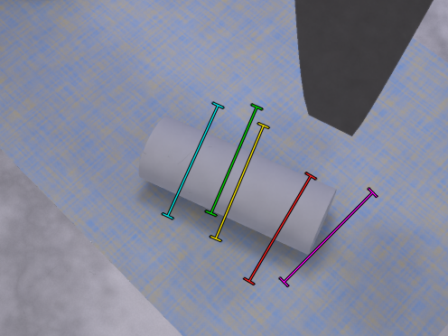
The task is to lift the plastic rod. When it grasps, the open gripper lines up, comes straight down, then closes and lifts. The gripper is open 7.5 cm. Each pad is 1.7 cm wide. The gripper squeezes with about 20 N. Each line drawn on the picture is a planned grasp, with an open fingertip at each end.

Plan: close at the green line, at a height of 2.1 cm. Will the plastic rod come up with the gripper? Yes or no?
Yes
